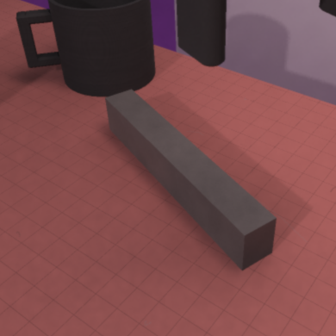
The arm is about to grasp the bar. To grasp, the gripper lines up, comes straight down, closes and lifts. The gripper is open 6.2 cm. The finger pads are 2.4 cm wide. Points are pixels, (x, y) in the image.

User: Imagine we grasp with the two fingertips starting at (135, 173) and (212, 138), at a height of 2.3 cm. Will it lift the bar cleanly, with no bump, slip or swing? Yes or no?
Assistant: Yes
